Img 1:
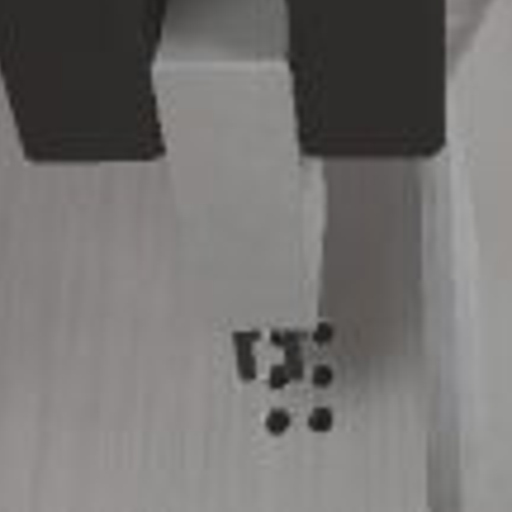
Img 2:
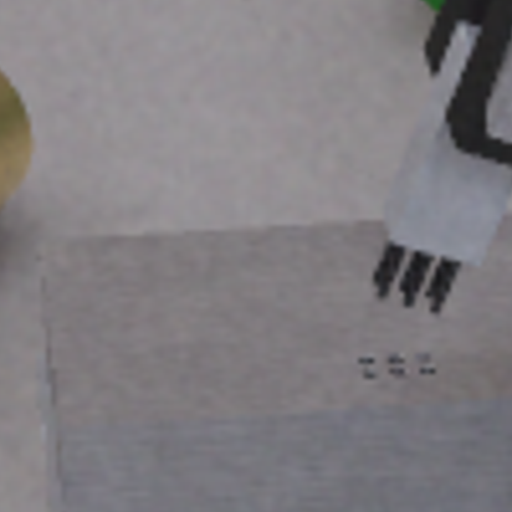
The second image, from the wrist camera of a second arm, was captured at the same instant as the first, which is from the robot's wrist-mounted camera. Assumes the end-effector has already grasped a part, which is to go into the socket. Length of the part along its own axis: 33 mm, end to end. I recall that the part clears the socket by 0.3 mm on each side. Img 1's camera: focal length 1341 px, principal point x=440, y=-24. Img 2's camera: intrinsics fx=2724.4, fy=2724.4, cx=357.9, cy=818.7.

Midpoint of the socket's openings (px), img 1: x=299, y=375
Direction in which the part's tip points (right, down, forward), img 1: [0.00, 0.77, 0.63]
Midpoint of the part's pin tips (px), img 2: x=405, y=297
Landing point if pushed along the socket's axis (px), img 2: x=404, y=363
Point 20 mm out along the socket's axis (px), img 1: x=250, y=303
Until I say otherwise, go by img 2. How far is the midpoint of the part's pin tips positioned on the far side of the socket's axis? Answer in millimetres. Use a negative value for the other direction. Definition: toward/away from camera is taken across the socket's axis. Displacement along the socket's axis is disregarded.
+0.5
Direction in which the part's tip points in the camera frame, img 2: [-0.35, 0.73, 0.58]
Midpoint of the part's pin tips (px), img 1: x=275, y=334
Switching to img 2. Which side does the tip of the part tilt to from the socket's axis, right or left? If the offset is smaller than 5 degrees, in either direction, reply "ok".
Left
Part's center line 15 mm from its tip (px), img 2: x=451, y=190
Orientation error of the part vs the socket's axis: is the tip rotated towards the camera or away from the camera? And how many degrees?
Away, 2 degrees
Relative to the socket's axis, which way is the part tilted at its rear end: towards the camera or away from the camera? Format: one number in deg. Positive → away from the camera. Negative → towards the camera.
-2
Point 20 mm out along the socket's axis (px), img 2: x=398, y=213
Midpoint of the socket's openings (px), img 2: x=397, y=365
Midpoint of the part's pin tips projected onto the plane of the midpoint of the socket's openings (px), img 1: x=295, y=364
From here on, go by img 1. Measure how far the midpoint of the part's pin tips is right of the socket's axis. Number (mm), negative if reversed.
-0.4
